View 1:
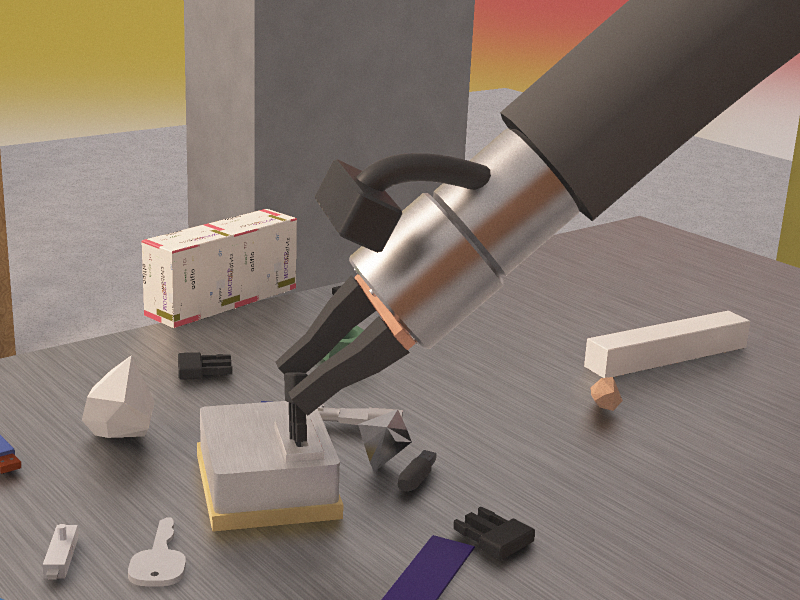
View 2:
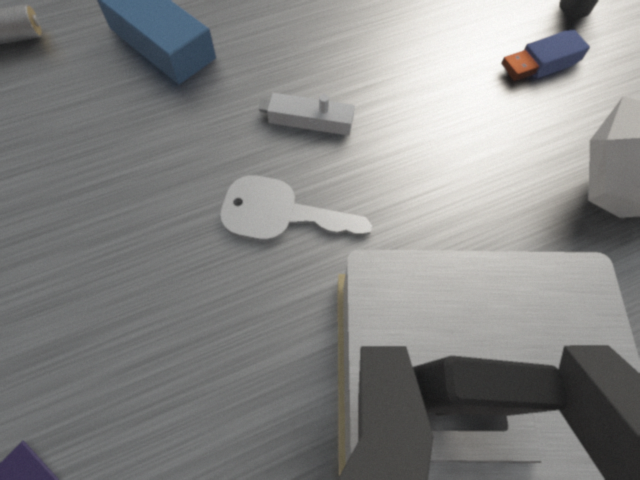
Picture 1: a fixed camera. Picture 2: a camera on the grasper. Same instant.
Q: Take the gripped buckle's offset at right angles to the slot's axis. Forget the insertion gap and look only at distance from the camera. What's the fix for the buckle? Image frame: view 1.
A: Move it away from the camera.
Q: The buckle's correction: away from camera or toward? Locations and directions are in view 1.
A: Away from the camera.
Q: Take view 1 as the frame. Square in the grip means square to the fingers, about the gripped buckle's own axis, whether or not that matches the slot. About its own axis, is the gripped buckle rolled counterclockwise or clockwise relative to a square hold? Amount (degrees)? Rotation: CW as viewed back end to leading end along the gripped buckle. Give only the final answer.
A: 0°
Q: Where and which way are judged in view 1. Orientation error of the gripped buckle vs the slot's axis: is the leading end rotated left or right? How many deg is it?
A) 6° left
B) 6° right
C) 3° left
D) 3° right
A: D
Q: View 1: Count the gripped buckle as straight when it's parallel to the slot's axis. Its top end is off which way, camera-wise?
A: Away from the camera.
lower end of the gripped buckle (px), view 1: (298, 440)
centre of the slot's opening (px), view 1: (298, 435)
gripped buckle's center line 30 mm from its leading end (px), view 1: (296, 384)
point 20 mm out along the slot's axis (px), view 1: (299, 402)
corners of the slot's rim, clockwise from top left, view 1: (289, 425), (300, 424), (309, 446), (296, 447)
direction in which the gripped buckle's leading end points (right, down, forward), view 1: [0.04, 1.00, -0.03]
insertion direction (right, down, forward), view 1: [-0.04, 0.93, 0.36]
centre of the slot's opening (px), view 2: (456, 417)
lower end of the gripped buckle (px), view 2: (405, 402)
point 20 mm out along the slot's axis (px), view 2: (481, 407)
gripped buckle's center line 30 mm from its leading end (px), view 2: (490, 387)
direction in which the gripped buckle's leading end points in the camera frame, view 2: [-0.40, 0.39, 0.83]
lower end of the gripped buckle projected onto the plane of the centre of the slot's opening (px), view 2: (402, 405)
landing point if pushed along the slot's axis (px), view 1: (298, 447)
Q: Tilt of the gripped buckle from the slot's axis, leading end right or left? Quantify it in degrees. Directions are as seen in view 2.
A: left, 23°
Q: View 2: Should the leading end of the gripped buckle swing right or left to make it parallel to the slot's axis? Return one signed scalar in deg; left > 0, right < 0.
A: -23
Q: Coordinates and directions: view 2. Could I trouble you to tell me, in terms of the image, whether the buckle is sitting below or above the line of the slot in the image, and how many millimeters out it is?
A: Above, 2.9 mm
